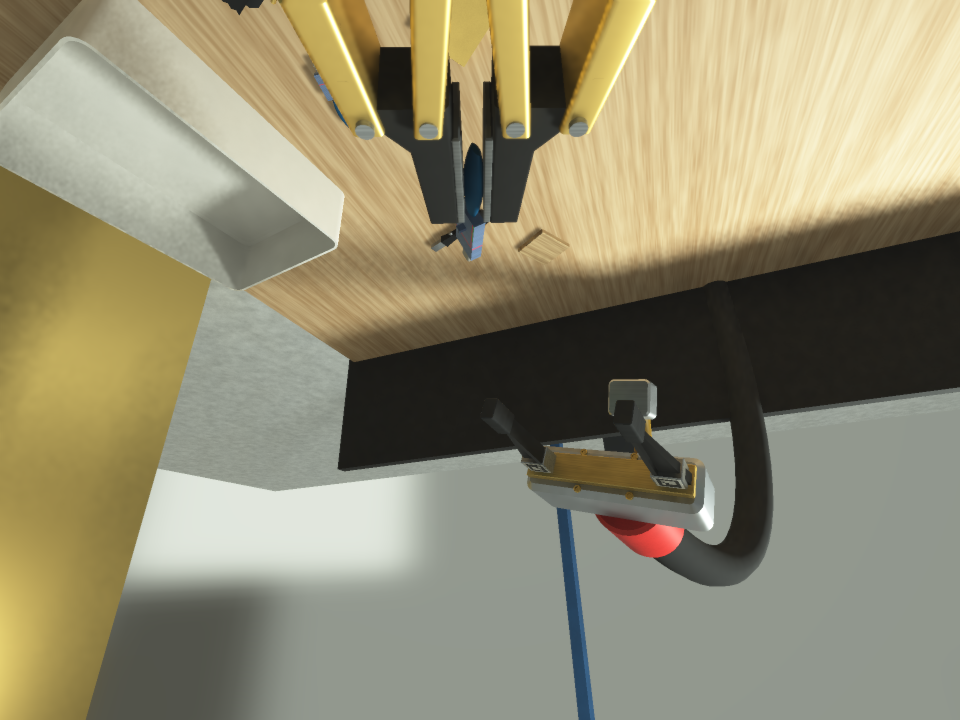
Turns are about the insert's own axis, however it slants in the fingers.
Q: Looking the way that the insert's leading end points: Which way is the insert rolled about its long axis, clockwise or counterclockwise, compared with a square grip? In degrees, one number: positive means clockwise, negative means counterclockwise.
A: -28
